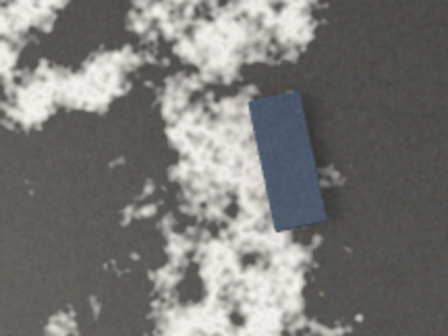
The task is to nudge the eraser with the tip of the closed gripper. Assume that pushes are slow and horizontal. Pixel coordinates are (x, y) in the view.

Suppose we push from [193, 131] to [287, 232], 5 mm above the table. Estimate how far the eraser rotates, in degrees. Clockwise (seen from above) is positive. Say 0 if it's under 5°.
-20
